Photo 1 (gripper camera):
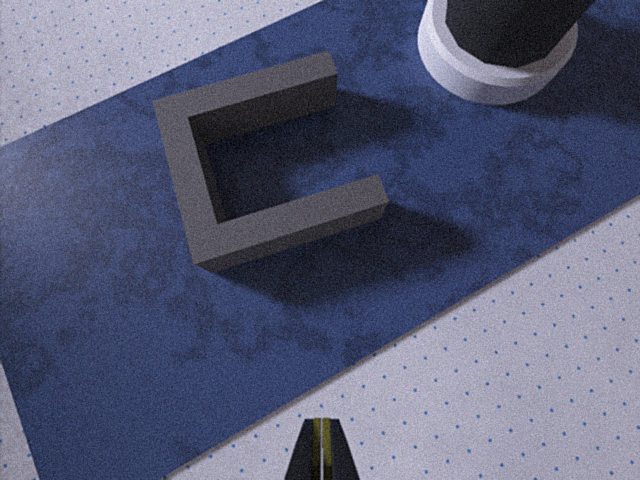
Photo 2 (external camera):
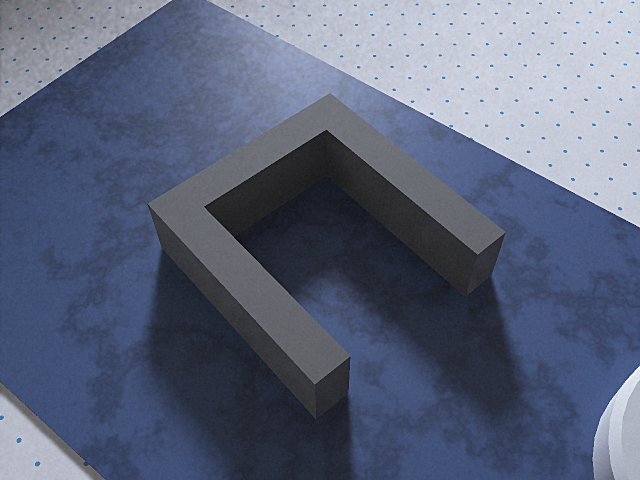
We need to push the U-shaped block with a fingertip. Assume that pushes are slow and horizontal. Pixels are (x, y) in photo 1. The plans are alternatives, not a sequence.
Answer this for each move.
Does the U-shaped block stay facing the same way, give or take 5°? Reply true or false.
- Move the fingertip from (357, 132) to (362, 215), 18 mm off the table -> false
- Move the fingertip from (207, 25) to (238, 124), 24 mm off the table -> true
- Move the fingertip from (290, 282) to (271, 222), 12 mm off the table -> true
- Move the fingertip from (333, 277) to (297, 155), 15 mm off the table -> false
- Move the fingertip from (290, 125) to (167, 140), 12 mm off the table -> false
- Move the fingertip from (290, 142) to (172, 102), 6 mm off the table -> false
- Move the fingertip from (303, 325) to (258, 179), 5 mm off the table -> true
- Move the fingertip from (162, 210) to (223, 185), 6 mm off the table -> true
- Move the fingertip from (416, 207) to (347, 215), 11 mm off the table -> false
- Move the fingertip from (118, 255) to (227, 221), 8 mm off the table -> false
